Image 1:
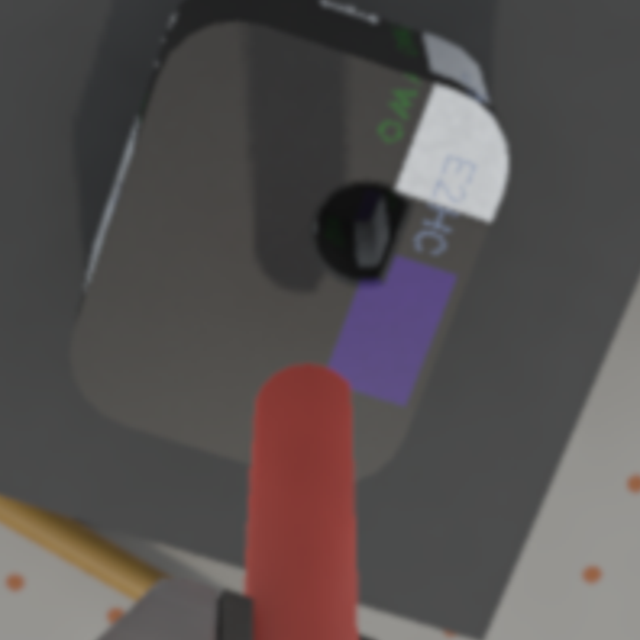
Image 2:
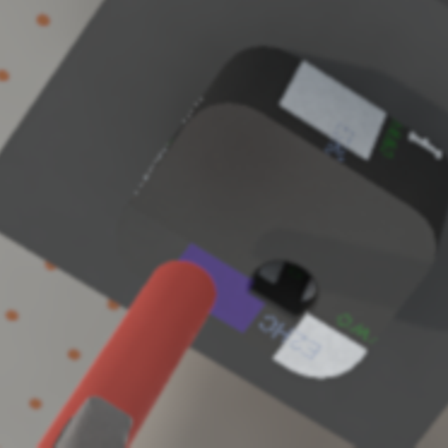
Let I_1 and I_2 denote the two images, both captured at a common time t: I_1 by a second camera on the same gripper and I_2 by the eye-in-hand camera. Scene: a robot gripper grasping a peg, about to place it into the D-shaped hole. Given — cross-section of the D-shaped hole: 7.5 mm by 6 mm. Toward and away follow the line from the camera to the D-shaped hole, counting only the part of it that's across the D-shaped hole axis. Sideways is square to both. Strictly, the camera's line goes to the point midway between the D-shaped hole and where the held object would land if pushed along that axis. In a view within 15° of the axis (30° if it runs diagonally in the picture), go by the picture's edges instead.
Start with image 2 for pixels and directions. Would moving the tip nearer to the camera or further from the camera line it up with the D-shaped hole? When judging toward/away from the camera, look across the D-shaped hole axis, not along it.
further
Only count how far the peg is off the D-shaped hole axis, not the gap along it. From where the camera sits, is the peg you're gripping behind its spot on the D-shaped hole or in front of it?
In front
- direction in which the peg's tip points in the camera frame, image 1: [0.00, -0.43, 0.90]
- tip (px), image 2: (183, 290)
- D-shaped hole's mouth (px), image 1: (366, 234)
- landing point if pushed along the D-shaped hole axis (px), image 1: (305, 354)
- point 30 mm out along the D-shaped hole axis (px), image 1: (382, 389)
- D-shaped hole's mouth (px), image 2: (282, 291)
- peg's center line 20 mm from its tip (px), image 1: (305, 546)
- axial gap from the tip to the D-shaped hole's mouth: 10.7 mm
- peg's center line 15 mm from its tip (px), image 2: (133, 368)
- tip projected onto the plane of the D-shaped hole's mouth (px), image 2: (211, 238)
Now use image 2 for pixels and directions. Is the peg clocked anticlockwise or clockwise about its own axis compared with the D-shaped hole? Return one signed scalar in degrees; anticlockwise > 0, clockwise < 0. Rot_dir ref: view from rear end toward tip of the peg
-2
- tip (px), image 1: (307, 410)
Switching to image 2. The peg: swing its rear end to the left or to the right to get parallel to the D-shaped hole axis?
right
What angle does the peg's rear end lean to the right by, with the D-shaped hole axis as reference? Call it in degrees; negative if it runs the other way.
-3
